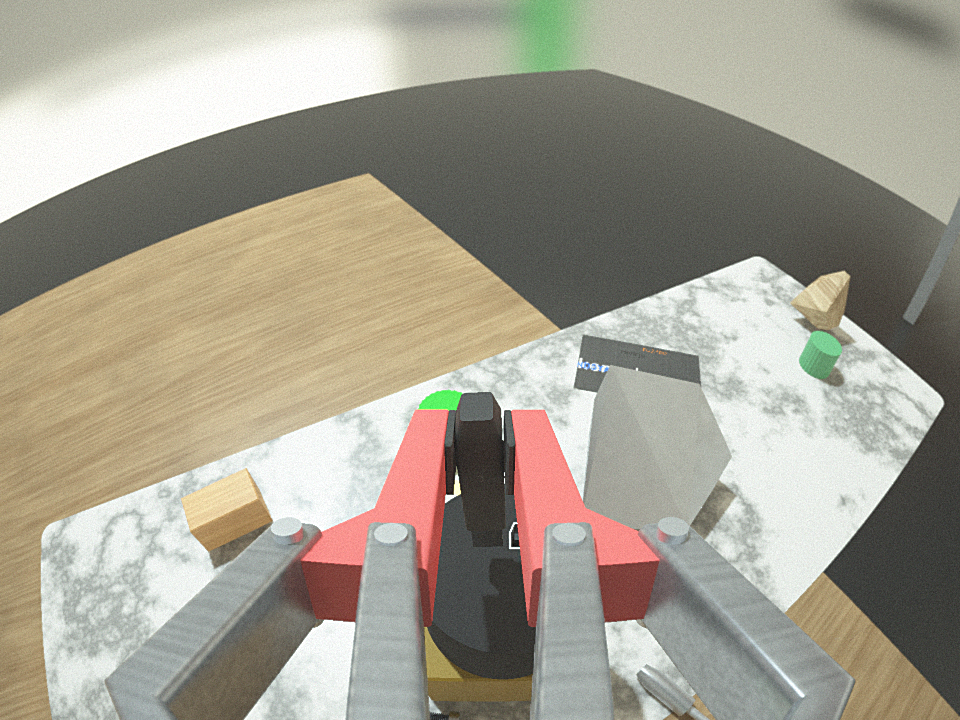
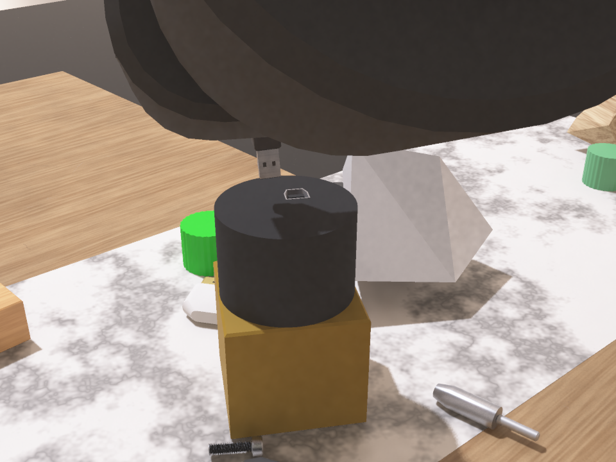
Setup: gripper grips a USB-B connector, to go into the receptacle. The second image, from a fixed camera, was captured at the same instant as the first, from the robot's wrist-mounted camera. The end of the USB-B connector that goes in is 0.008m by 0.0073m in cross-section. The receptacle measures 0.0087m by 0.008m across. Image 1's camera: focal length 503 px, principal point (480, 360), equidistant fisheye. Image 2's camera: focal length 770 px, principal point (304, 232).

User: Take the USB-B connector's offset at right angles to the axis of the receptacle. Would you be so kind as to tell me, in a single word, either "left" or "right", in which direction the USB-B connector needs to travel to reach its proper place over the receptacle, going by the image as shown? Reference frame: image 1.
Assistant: right
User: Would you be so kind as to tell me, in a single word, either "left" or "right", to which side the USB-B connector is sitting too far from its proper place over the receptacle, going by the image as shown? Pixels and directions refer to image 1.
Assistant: left
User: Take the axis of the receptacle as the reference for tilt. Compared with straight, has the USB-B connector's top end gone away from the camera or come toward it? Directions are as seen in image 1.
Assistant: Away
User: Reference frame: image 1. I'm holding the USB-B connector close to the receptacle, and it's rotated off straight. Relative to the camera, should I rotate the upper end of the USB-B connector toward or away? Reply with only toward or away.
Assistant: toward
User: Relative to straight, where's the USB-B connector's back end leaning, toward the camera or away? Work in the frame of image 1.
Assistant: It's leaning away from the camera.
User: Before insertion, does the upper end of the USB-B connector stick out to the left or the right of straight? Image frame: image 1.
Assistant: left
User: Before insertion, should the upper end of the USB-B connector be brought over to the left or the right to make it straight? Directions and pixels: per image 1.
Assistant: right
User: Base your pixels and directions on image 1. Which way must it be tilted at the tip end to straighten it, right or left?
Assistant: left
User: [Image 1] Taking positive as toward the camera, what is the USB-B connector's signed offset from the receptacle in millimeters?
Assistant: +7.3 mm
